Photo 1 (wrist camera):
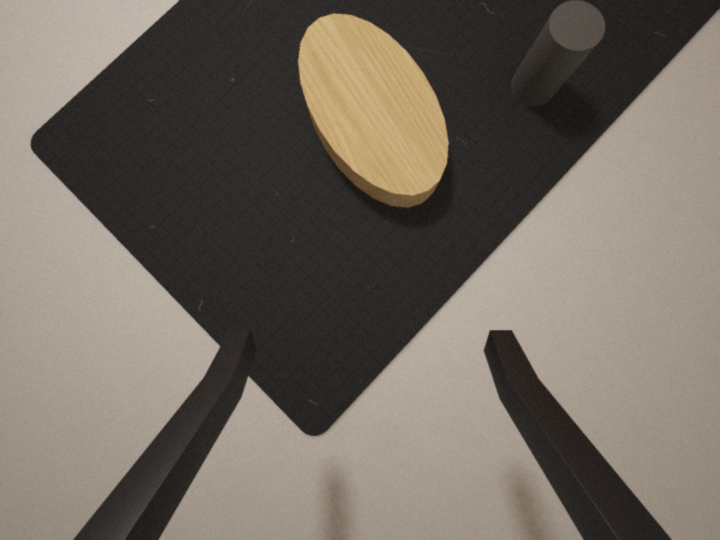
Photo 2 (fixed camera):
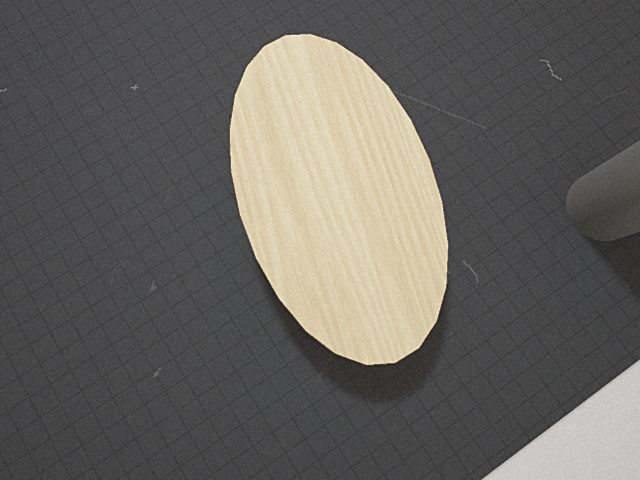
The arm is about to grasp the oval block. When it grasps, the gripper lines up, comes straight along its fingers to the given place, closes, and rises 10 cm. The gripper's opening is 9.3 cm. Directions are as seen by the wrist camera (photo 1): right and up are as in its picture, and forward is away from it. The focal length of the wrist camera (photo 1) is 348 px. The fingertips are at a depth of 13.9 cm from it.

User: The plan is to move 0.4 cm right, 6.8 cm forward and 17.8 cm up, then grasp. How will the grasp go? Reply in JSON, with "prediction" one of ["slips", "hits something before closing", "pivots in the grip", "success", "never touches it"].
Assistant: {"prediction": "never touches it"}

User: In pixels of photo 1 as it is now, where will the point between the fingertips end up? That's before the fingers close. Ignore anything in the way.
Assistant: (372, 17)
